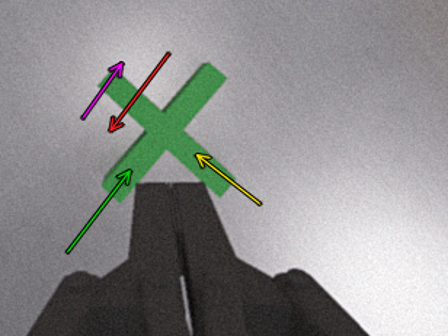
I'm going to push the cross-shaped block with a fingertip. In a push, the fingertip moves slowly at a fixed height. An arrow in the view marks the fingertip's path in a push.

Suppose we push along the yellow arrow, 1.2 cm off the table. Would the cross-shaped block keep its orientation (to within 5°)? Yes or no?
Yes

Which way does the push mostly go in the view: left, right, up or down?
left

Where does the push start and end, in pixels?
From (259, 203) to (197, 155)
